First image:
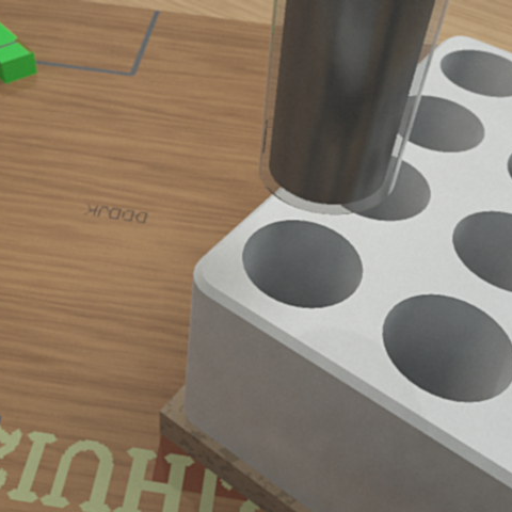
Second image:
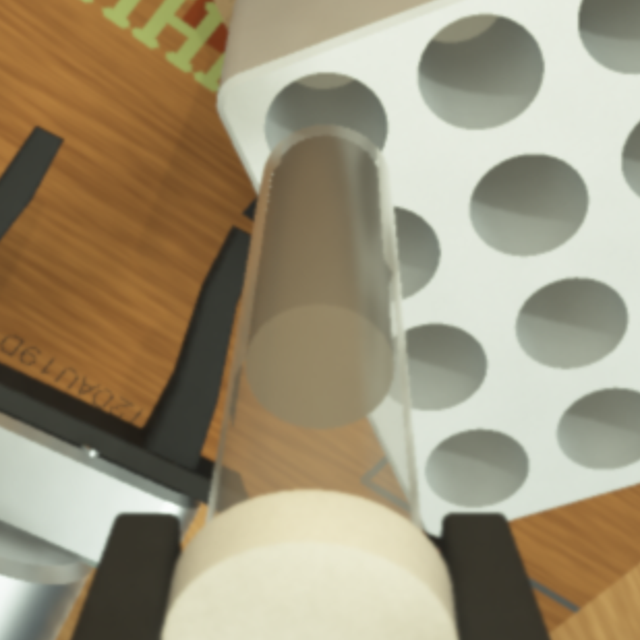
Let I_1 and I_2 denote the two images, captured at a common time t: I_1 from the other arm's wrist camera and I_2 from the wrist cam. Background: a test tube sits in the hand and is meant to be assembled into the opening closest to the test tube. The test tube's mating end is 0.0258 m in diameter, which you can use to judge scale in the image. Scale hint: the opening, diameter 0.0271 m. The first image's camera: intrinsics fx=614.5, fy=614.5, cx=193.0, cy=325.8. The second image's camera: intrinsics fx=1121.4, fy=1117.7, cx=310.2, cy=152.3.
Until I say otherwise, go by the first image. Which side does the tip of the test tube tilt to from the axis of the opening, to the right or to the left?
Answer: Right
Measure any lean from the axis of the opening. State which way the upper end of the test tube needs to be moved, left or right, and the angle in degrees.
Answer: Right, 3.7 degrees
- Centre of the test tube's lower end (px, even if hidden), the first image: [325, 175]
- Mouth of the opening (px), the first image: [302, 261]
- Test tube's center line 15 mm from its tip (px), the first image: [338, 103]
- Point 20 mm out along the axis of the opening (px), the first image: [321, 191]
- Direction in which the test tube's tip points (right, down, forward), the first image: [0.01, 0.64, 0.77]
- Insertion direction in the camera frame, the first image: [-0.05, 0.60, 0.79]
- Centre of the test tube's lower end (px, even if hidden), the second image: [326, 182]
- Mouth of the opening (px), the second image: [326, 128]
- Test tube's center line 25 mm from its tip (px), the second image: [324, 241]
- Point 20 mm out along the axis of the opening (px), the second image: [327, 172]
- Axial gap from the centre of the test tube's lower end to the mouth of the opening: 24.3 mm
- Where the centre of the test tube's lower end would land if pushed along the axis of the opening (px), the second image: [324, 128]
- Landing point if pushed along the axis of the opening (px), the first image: [301, 261]
